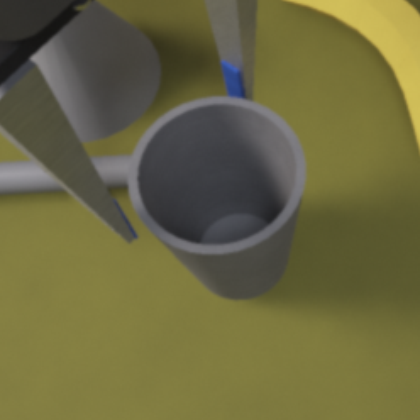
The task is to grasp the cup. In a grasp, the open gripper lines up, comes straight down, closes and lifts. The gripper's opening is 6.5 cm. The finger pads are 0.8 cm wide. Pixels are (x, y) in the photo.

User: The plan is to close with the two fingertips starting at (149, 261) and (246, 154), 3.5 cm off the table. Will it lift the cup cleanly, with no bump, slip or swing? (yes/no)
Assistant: yes
